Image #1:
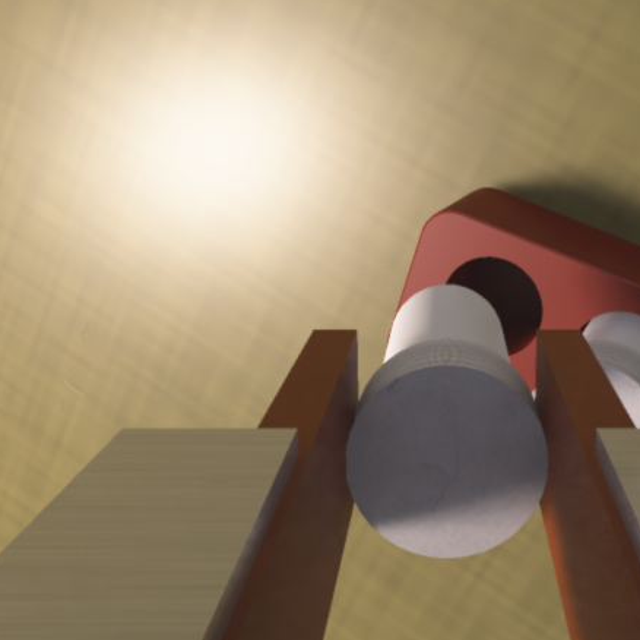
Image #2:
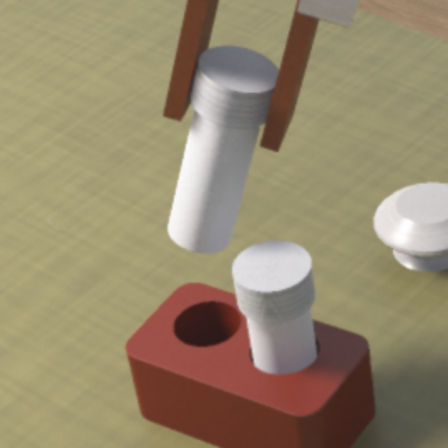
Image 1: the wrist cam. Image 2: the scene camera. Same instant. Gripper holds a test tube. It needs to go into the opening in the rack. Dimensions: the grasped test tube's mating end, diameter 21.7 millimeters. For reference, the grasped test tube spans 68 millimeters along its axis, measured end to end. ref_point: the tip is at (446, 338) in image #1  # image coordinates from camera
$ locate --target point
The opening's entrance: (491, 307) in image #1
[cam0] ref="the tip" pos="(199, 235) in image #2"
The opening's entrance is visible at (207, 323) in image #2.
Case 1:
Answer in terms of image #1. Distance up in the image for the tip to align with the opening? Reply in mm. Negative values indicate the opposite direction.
-4.5
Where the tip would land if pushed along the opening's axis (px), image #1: (497, 289)
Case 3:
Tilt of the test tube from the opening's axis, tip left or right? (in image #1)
Left
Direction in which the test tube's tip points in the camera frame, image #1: [0.00, -0.21, 0.98]
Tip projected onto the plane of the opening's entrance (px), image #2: (214, 315)
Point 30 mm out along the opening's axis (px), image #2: (194, 258)
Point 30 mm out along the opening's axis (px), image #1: (451, 348)
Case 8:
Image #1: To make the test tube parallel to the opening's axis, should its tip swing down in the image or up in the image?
Up
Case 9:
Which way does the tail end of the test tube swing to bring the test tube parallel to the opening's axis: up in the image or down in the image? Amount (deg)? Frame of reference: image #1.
5° down
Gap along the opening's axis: 36.6 mm
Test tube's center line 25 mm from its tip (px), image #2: (213, 176)
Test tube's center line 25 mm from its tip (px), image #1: (446, 373)
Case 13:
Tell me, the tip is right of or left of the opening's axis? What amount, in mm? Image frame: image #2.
2.9 mm right
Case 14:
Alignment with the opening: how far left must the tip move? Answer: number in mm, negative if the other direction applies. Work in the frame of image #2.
2.9
